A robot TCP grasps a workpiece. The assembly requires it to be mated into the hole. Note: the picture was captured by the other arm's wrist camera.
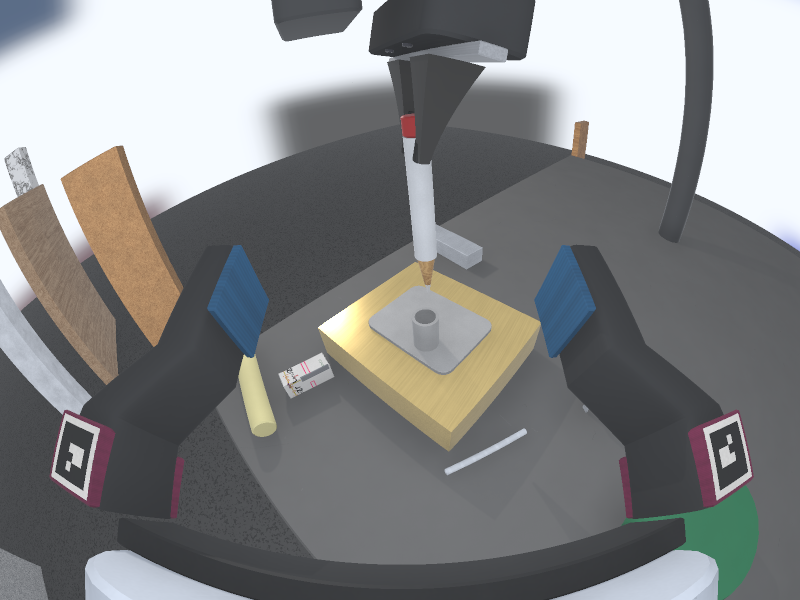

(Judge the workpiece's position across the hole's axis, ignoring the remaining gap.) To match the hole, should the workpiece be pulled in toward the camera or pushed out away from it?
Pulled in
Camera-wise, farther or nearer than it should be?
Farther
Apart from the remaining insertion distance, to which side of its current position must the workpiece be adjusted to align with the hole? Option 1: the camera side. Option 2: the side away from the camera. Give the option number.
1
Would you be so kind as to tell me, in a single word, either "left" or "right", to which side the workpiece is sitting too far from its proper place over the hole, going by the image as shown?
right
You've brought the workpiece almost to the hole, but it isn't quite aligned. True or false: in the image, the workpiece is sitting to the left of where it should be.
False
